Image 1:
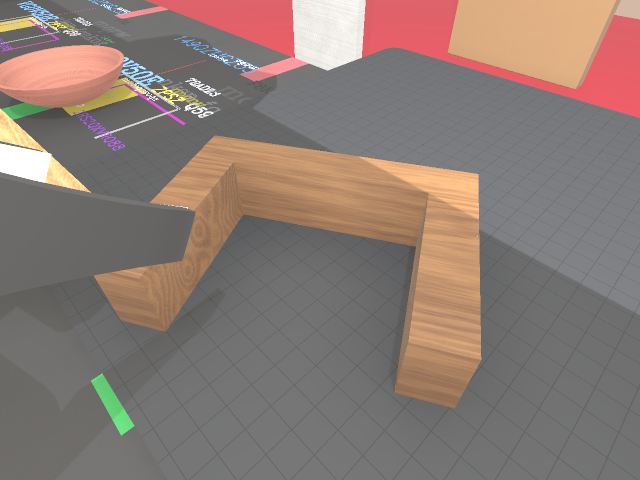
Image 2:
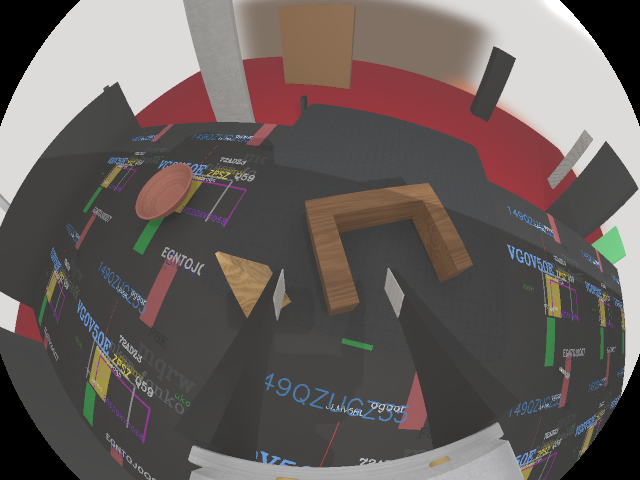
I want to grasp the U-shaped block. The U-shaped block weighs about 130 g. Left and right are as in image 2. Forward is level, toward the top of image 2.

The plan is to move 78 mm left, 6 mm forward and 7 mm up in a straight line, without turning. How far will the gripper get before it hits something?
About 15 mm
